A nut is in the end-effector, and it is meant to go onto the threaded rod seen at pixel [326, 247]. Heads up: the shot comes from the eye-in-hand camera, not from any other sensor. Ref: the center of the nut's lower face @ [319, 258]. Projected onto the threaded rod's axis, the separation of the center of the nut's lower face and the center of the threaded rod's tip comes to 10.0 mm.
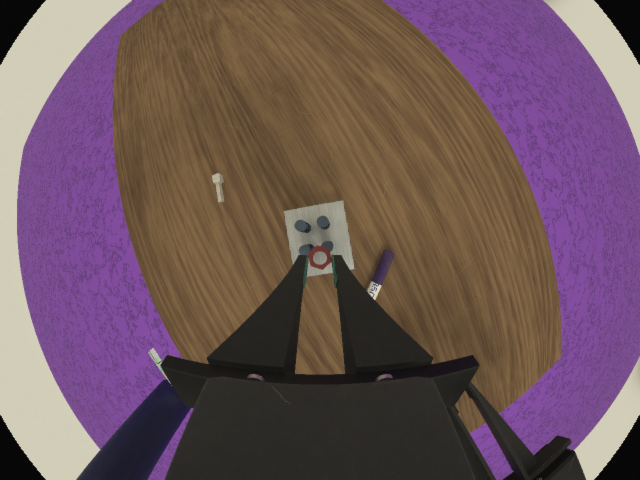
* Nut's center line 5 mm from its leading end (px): [319, 257]
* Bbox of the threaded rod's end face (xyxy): [321, 241, 332, 253]
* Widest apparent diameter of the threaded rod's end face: 12 px
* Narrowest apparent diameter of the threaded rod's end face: 12 px
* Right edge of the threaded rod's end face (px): [332, 247]
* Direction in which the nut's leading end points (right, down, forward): [0.01, 0.15, 0.99]
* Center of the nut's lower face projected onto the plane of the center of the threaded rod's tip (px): [320, 257]
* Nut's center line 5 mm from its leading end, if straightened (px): [319, 258]

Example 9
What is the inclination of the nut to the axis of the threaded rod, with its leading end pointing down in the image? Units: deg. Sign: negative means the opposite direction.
+8

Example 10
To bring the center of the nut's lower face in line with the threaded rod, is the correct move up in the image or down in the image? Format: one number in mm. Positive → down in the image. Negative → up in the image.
-8.1

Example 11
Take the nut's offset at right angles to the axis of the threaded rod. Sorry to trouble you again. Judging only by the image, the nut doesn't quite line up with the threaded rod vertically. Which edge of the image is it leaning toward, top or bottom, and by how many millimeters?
Bottom, 8.1 mm

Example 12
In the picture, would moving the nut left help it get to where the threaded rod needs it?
No
